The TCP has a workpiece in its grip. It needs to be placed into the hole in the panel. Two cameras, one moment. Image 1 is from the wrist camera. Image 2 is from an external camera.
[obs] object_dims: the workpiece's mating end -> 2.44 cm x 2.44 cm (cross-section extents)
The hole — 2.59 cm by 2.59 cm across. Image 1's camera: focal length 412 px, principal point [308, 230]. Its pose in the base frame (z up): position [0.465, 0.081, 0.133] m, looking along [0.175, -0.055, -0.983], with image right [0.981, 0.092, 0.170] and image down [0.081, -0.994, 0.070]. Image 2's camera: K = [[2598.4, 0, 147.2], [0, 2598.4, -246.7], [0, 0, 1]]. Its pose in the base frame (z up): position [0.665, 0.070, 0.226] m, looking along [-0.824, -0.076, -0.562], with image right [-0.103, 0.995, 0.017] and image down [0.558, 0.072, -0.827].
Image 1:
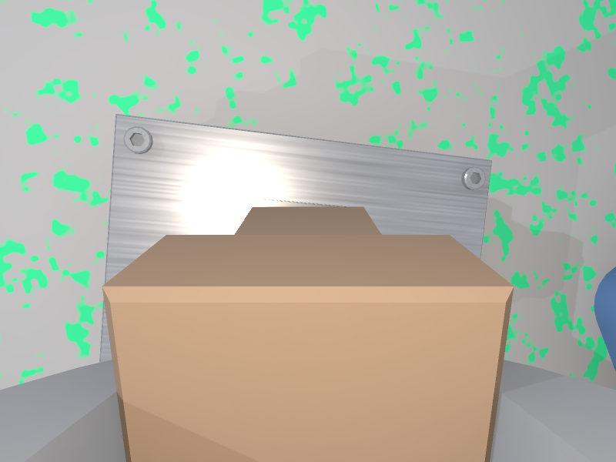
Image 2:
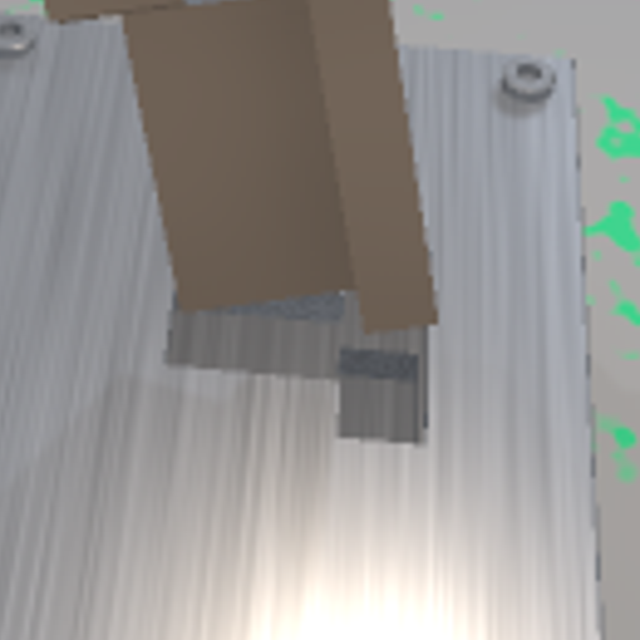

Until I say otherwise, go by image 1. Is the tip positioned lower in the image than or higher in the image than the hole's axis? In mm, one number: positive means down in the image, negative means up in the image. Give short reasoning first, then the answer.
Tip at [307, 259], hole at [302, 254]
Gap along the axis ≈ 9.2 mm
Pushed straight in, it lands at [301, 254]
Its miss has a component of 0.1 px up in the image
Scale that way ≈ 3.99 px/mm
Offset = 0.1 / 3.99 = 0.0 mm
Final answer: 0.0
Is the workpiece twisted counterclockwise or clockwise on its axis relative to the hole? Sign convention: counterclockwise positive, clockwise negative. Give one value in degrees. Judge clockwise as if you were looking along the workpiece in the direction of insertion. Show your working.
Across its tip, its midline runs from [254, 259] to [361, 259]
Matched to the hole, that would run from [254, 254] to [361, 265]
So it's rolled about 6° counterclockwise
Final answer: 6
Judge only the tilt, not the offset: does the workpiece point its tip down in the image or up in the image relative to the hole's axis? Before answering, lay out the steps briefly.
Tip at [307, 259]
50 mm back along its center line: [307, 407]
If it were straight, that would be at [386, 324]
The difference has a component of 83.7 px down in the image
At about 8.95 px/mm, that's 83.7 / 8.95 = 9.4 mm
Its rear end leans asin(9.4 / 50) = 11° that way, so its tip points up in the image
Final answer: Up
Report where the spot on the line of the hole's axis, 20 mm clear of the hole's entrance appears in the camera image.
[318, 267]
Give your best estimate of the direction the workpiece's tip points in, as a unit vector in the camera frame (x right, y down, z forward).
[0.00, -0.26, 0.97]
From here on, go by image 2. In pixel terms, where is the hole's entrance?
[298, 332]
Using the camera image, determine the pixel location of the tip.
[303, 264]
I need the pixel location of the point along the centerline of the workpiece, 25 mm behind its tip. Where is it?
[265, 47]
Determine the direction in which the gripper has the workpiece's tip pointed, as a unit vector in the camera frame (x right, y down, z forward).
[0.17, 0.90, 0.41]
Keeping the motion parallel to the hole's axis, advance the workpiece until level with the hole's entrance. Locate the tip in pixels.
[298, 331]
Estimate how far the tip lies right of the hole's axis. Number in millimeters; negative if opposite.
0.0
